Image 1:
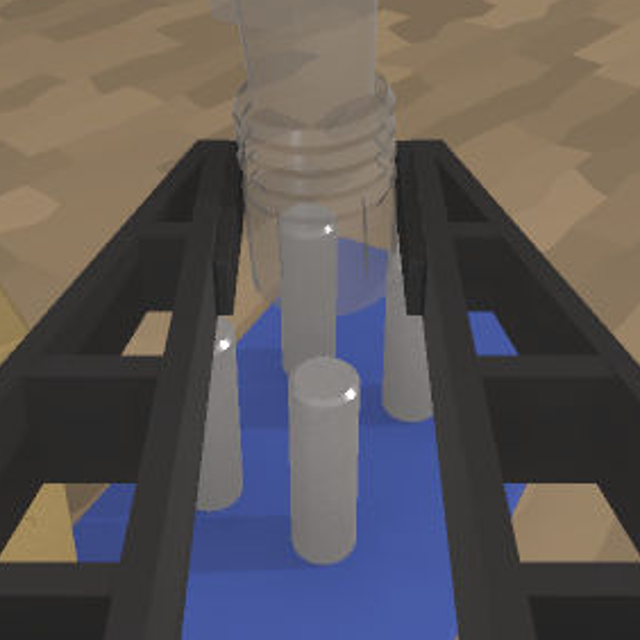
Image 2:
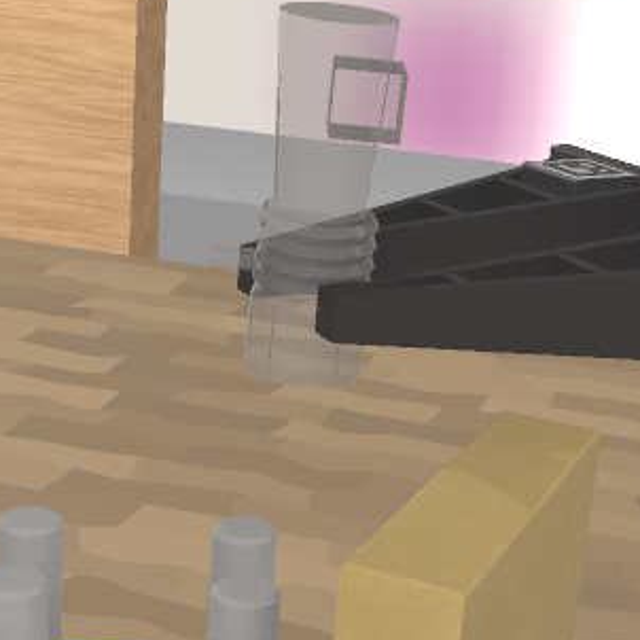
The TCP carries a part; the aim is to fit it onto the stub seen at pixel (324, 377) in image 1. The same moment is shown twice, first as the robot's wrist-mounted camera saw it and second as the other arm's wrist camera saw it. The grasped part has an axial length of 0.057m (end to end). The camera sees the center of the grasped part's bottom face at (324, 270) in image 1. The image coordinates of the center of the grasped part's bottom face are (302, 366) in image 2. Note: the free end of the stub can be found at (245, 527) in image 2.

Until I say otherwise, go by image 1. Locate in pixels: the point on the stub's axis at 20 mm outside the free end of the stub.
(324, 271)

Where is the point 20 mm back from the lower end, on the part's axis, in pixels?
(316, 139)

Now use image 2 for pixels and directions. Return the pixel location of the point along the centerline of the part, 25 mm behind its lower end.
(318, 219)

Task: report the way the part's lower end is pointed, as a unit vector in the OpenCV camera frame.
[-0.11, 0.92, 0.38]

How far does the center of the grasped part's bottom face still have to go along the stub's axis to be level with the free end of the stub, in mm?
27.2 mm

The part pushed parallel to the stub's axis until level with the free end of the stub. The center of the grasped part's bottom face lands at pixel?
(291, 518)

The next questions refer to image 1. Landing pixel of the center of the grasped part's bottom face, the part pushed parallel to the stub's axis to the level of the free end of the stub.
(324, 421)

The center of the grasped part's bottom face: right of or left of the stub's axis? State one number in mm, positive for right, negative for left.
0.1

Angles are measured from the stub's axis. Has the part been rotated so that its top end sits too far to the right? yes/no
no

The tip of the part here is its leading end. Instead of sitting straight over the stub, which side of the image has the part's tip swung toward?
Right

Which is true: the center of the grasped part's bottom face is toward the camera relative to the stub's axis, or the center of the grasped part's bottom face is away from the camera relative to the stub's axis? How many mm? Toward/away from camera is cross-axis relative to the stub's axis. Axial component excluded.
toward, 9.0 mm
